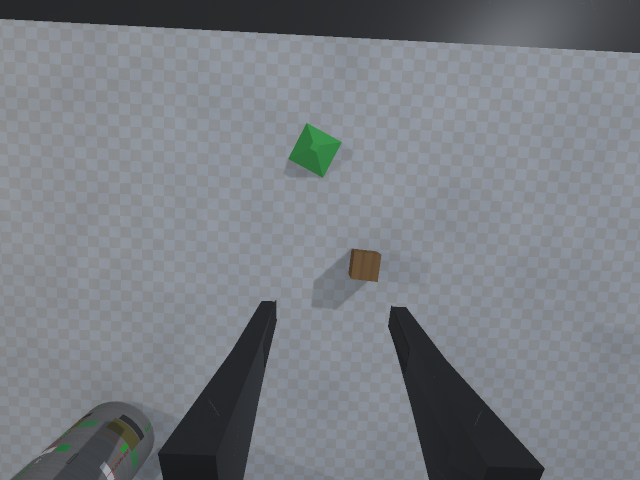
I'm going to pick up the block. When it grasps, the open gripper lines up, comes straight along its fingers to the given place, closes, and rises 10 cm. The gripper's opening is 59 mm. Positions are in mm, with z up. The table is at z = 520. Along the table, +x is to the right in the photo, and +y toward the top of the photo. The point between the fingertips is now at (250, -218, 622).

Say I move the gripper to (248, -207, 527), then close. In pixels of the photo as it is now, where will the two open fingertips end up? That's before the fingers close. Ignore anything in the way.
(290, 261) and (360, 264)

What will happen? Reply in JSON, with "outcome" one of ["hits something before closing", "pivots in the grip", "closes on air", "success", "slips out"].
{"outcome": "hits something before closing"}
